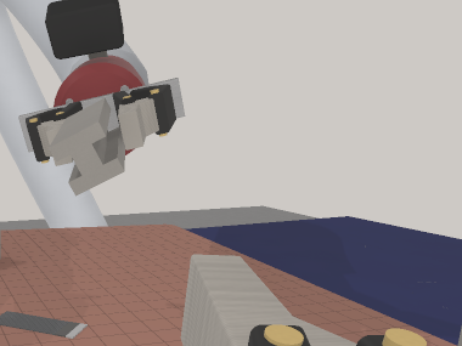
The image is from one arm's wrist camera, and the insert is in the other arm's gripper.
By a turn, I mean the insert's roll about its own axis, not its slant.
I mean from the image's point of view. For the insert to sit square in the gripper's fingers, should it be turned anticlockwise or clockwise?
clockwise

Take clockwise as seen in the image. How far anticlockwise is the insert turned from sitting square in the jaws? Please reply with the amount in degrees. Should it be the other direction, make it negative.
+14

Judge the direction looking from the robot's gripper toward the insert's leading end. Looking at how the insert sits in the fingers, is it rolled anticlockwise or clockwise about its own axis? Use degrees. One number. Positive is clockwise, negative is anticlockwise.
+14
